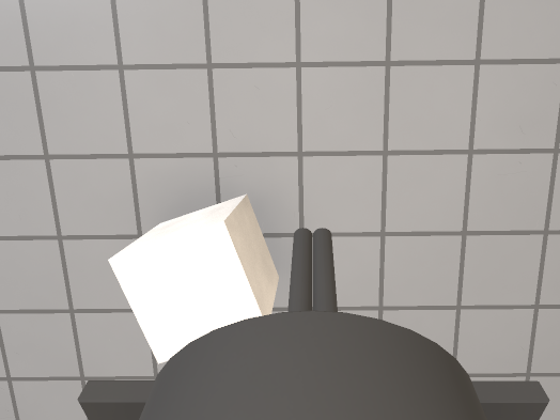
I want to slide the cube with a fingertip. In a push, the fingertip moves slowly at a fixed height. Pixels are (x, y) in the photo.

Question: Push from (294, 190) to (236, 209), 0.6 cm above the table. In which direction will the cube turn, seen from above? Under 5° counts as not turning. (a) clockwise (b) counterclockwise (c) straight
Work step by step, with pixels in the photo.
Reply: In the photo, it goes mostly left.
The center of mass is at (207, 269). Projected to the push's height, it's at (218, 254).
The push's line passes above the center of mass.
Pushing left, above the center of mass, turns it counterclockwise.
Answer: b
